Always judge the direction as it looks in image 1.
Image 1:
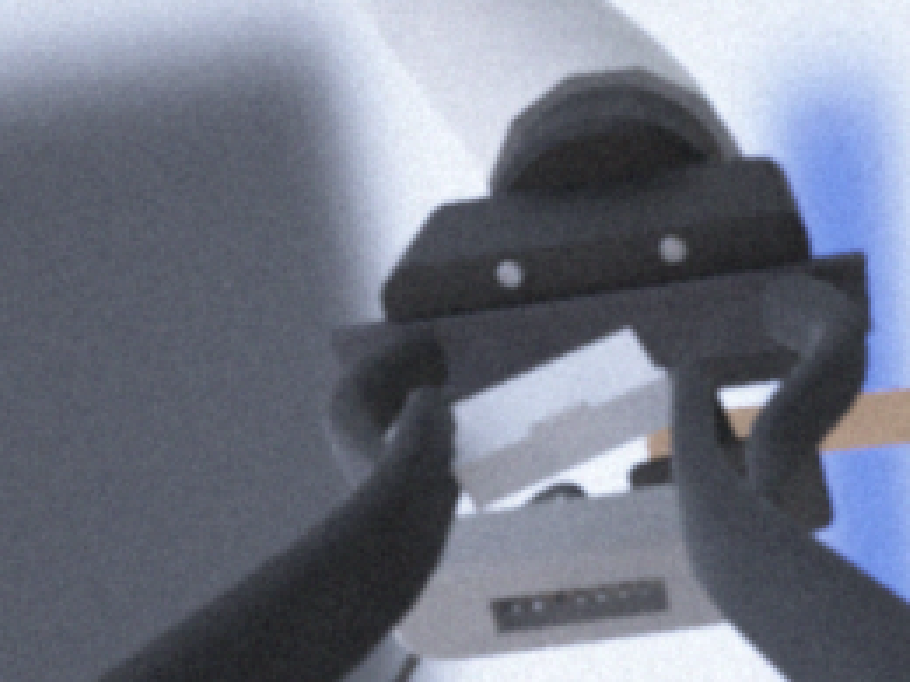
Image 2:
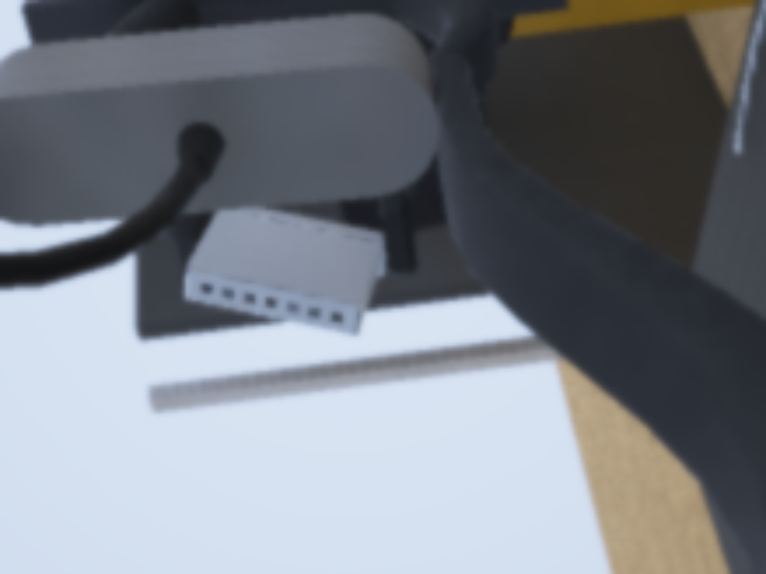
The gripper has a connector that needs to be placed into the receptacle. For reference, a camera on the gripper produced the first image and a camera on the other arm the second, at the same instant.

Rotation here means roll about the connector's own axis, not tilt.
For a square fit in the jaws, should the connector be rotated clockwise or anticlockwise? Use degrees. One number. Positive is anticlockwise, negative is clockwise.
-13
